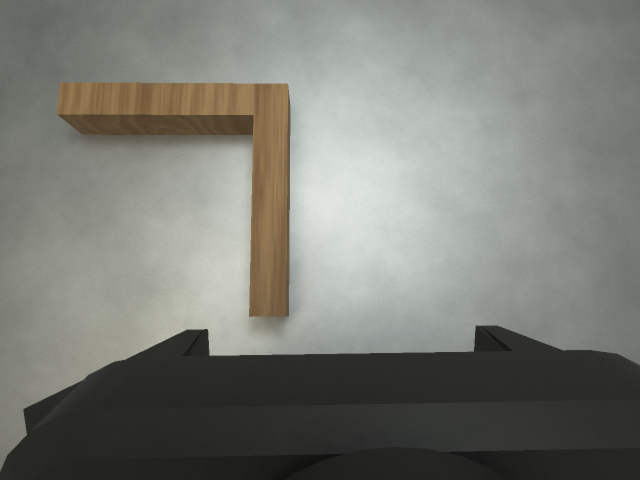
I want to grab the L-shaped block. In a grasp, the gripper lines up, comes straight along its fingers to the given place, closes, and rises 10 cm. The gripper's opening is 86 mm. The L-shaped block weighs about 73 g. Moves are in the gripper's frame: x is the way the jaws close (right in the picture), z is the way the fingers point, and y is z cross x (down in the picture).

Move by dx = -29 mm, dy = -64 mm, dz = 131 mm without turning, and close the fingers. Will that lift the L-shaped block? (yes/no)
yes

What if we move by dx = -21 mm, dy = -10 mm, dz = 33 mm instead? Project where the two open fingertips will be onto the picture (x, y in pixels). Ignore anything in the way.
[174, 287] and [392, 284]

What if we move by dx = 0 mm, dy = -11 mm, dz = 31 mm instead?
[226, 287] and [446, 284]
